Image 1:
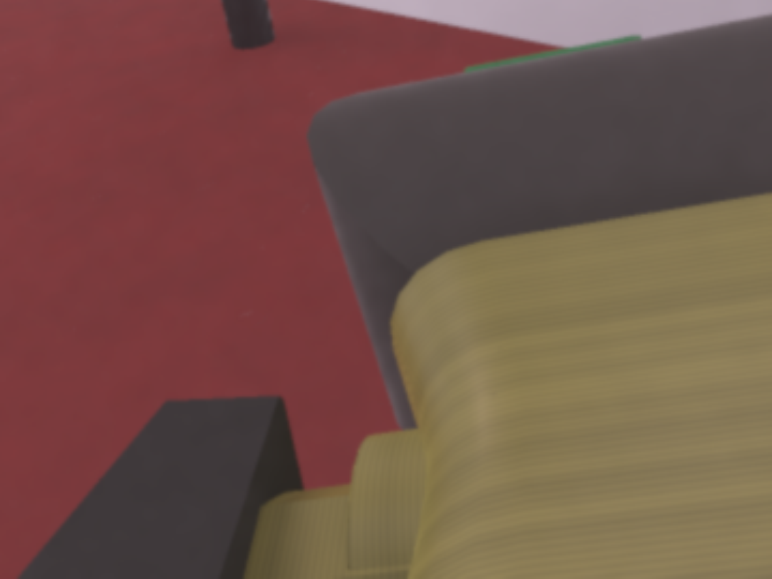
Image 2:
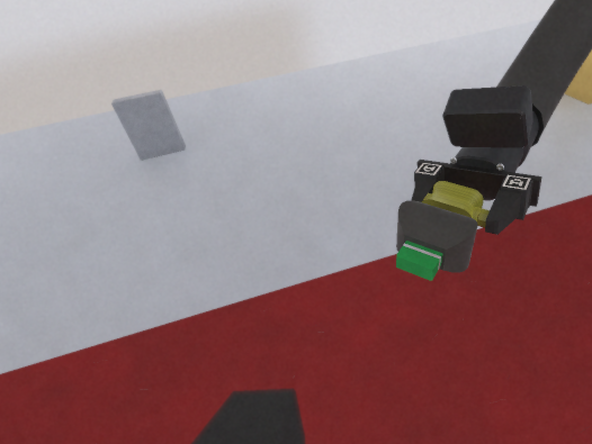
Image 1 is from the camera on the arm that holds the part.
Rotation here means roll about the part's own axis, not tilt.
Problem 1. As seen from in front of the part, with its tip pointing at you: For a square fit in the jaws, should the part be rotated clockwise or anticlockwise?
Anticlockwise
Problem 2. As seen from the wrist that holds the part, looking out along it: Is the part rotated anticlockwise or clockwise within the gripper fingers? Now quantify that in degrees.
Anticlockwise, 7.2°
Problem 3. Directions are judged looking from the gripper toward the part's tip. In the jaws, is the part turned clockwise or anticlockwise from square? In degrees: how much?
Anticlockwise, 7.2°
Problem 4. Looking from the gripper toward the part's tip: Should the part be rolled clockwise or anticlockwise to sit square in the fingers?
Clockwise
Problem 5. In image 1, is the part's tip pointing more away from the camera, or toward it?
Away
